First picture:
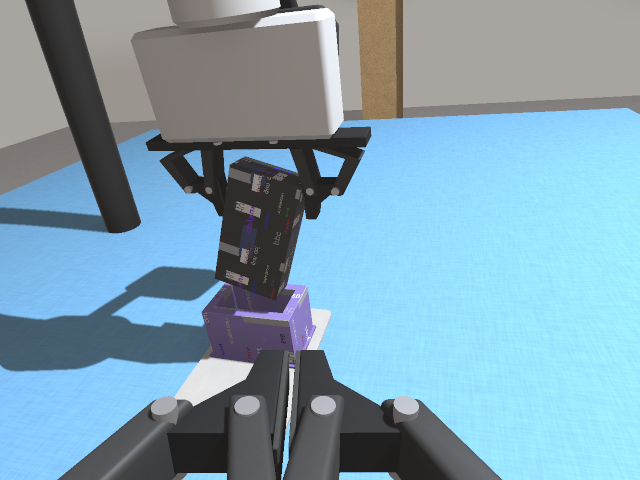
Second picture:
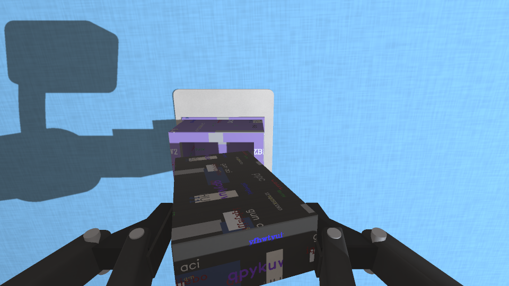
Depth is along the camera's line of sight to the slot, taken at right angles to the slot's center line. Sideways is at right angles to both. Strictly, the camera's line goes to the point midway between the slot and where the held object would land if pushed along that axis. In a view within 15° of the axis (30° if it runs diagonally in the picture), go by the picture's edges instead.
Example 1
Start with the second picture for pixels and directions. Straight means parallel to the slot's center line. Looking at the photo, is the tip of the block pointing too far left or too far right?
It's pointing too far left.

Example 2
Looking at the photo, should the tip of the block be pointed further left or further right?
It should be pointed further right.

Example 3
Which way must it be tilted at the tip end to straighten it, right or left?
right

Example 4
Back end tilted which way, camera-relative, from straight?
Toward the camera.
